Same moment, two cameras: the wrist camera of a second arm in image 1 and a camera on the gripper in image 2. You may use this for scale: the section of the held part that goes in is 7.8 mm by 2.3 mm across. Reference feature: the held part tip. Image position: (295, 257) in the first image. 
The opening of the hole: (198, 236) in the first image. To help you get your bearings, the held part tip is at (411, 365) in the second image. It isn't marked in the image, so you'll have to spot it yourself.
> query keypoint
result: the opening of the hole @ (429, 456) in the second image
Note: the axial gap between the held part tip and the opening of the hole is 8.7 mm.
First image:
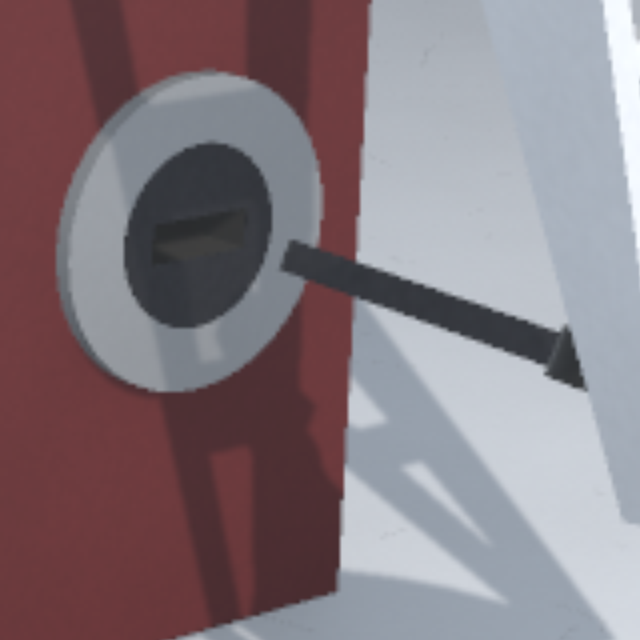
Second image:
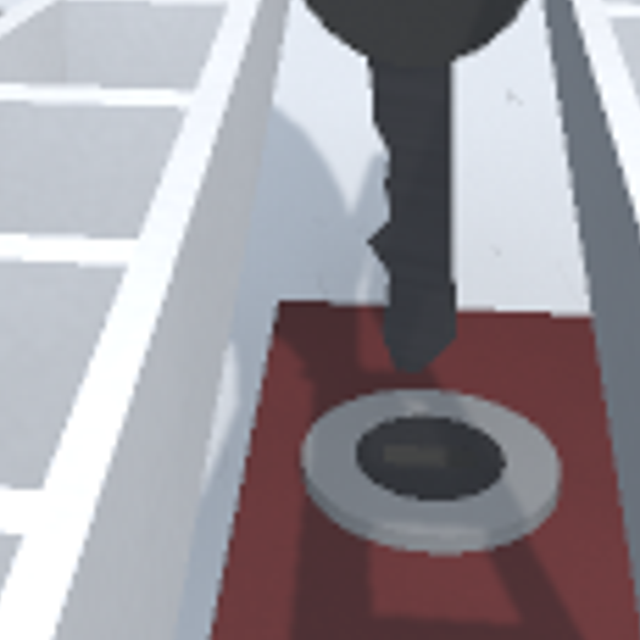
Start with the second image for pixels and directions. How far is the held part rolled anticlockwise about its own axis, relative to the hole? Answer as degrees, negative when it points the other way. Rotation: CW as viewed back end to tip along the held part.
-23.3
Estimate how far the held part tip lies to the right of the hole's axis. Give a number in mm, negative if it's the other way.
-1.8
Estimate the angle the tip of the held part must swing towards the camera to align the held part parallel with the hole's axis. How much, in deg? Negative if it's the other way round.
-1.3
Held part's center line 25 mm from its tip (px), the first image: (556, 350)
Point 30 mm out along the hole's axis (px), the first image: (489, 335)
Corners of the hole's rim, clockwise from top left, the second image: (383, 444), (476, 450), (477, 468), (382, 463)
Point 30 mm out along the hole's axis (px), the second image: (434, 141)
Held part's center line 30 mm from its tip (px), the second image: (408, 44)
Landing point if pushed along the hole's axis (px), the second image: (410, 455)
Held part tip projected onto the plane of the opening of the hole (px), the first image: (218, 232)
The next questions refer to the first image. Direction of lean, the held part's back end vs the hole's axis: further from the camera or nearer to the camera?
Further
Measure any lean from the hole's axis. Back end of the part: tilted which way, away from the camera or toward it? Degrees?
Away from the camera, 1.6°
